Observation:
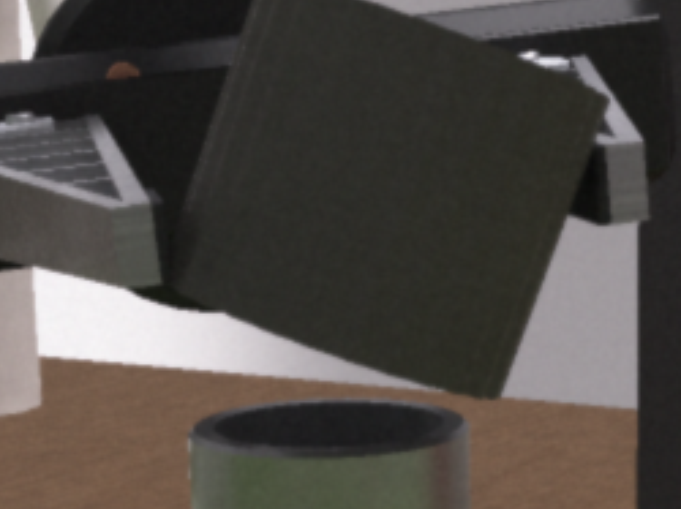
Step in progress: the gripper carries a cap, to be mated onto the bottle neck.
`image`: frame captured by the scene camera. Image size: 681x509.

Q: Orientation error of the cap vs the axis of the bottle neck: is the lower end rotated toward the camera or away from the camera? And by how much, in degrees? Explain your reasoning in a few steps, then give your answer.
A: If it were straight, the cap would be seen about 81° from end-on
It's seen about 85° from end-on
Its tail end leans 85 - 81 = 4° away from the camera, so its lower end points toward the camera
=> 4 degrees toward
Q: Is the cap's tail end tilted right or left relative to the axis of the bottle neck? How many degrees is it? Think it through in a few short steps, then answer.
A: Lower end at (331, 336)
30 mm back along its center line: (436, 38)
If it were straight, that would be at (321, 18)
The difference has a component of 115.4 px right
At about 10.62 px/mm, that's 115.4 / 10.62 = 10.9 mm
Its tail end leans asin(10.9 / 30) = 21° that way, so its lower end points left
=> 21 degrees right
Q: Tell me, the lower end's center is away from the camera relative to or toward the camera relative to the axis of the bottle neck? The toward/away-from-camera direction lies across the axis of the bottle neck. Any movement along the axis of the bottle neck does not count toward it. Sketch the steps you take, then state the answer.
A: Lower end at (331, 336), bottle neck at (328, 423)
Gap along the axis ≈ 9.3 mm
Pushed straight on, it lands at (334, 430)
Its miss has a component of 7.7 px toward the camera
Scale that way ≈ 1.99 px/mm
Offset = 7.7 / 1.99 = 3.9 mm
=> Toward
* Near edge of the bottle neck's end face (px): (329, 451)
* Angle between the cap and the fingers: 90 degrees
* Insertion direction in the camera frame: [0.03, 0.97, 0.26]
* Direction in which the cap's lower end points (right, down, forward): [-0.34, 0.92, 0.18]
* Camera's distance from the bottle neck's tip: 21.0 cm
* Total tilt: 21 degrees
